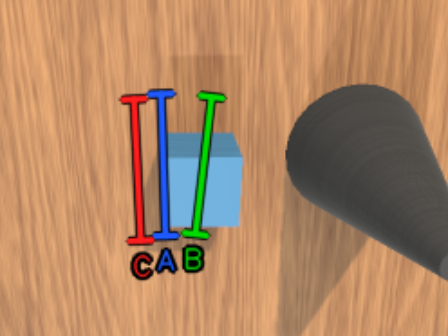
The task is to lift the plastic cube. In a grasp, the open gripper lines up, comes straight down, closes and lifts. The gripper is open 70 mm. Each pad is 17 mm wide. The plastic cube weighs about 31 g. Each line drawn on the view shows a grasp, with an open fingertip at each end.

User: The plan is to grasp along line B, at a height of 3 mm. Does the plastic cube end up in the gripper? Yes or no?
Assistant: Yes
